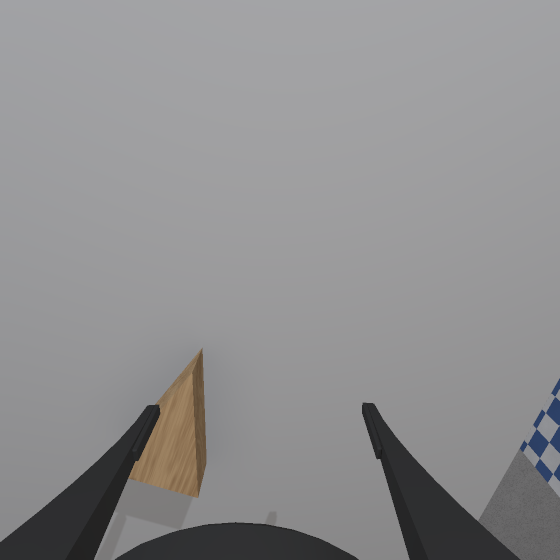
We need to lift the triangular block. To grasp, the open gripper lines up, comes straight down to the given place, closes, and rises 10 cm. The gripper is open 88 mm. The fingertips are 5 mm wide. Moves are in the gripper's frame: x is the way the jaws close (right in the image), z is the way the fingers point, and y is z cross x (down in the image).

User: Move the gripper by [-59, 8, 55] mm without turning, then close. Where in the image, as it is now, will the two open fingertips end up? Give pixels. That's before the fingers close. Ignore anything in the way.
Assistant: [88, 361] and [240, 360]

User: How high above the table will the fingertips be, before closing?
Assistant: 10 mm

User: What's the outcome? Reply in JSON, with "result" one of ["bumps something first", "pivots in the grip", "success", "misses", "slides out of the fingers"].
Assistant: {"result": "success"}

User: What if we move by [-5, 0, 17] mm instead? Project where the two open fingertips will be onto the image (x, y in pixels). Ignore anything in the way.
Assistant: [159, 386] and [343, 384]

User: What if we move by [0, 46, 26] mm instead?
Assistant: [183, 452] and [347, 451]
